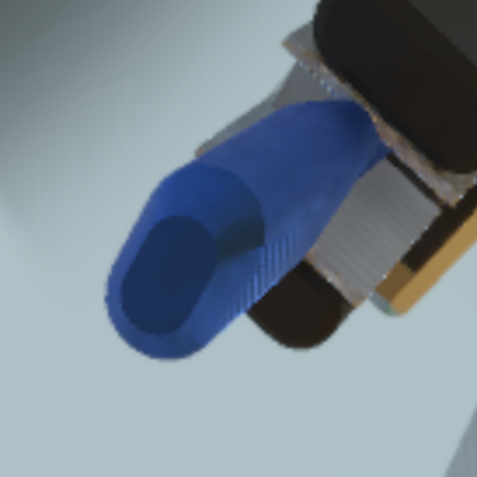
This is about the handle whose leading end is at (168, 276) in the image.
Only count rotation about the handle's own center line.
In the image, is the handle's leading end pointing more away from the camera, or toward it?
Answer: toward
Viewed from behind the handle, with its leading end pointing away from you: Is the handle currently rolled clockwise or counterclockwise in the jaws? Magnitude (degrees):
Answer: clockwise, 10°
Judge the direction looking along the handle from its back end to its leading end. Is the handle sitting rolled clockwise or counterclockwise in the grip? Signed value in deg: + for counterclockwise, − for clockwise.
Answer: -10
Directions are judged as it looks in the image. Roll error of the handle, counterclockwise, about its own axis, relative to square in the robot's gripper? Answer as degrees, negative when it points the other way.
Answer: +10
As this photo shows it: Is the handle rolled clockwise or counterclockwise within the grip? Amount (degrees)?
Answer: counterclockwise, 10°
